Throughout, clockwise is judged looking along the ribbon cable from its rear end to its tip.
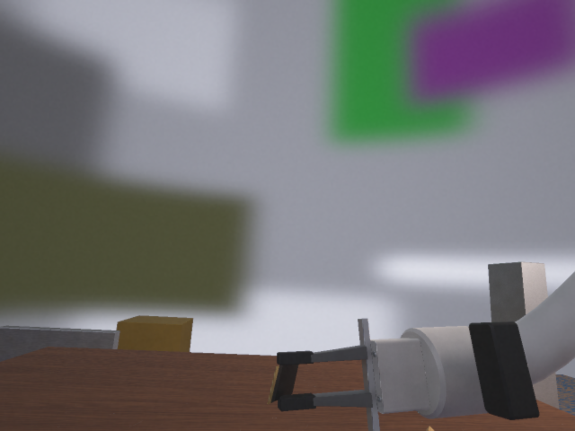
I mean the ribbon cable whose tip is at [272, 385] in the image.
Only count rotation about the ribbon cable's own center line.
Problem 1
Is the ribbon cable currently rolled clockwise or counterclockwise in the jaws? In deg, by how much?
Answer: Counterclockwise, 17°
